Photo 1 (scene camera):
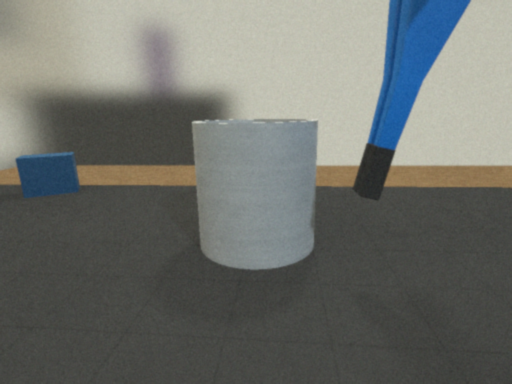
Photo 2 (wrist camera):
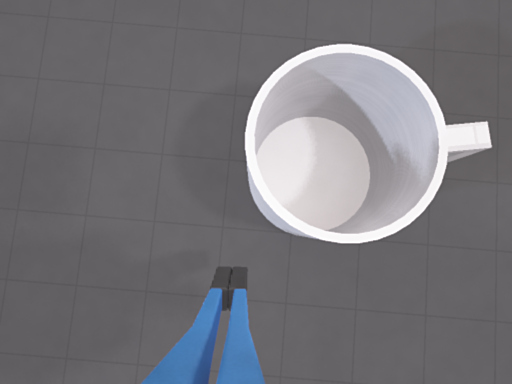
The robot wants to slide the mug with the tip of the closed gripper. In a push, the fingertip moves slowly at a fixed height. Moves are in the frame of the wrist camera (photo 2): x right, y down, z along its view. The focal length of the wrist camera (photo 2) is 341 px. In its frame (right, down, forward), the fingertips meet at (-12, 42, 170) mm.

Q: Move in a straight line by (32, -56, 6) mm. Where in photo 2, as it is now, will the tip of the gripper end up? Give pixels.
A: (294, 164)

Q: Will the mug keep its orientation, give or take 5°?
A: No

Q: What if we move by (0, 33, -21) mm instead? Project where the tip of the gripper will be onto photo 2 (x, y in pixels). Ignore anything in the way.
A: (228, 363)

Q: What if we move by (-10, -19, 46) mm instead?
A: (221, 228)

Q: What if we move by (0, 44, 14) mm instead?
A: (233, 351)

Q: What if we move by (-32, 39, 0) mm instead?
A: (167, 354)

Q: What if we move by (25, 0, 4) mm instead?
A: (280, 274)

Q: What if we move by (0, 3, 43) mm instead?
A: (236, 264)

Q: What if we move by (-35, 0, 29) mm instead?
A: (175, 264)
